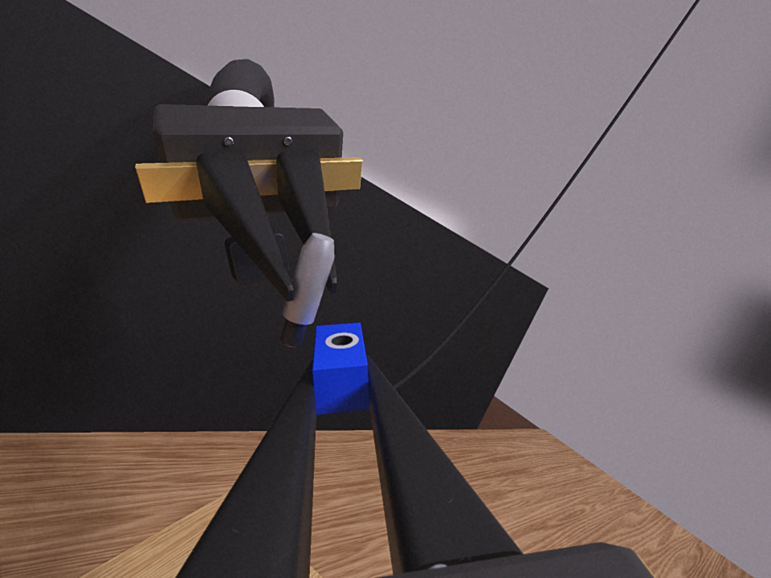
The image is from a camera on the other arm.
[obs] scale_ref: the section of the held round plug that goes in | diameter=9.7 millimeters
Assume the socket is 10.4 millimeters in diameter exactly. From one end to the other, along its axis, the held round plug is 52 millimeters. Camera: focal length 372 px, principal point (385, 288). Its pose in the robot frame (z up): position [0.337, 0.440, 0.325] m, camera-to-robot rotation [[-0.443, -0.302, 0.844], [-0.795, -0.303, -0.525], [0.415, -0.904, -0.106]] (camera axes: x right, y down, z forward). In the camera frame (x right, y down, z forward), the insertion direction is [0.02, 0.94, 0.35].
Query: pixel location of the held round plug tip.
(290, 343)
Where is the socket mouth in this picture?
(342, 340)
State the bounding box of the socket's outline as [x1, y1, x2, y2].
[331, 335, 353, 345]
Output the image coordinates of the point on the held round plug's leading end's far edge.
(290, 339)
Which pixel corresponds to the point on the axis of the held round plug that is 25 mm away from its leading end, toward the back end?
(305, 294)
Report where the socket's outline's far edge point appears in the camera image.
(341, 335)
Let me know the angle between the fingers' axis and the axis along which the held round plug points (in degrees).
76
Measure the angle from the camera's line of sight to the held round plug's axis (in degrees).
61
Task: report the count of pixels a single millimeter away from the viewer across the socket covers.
1.0
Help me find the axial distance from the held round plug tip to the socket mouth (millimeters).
1.4
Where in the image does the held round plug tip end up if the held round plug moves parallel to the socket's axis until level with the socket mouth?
(290, 345)
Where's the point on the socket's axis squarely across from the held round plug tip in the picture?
(341, 337)
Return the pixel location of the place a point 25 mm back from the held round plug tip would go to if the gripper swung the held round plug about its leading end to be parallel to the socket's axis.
(284, 292)
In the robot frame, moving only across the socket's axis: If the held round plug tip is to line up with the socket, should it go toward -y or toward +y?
-y
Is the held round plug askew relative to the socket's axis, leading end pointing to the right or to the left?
Left
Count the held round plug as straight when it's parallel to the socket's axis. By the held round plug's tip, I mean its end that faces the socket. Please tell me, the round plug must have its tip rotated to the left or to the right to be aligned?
To the right.
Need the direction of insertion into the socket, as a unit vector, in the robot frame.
[0.00, -0.48, -0.88]
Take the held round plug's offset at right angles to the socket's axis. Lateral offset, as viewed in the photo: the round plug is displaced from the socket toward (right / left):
Left
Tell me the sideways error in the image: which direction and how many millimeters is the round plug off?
Left, 23.8 mm
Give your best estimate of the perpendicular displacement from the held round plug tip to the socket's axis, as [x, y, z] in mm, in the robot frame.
[-6.2, -20.2, 11.0]
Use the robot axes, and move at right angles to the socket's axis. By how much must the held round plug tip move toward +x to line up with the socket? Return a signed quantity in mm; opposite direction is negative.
-6.2
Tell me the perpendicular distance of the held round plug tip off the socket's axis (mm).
23.8
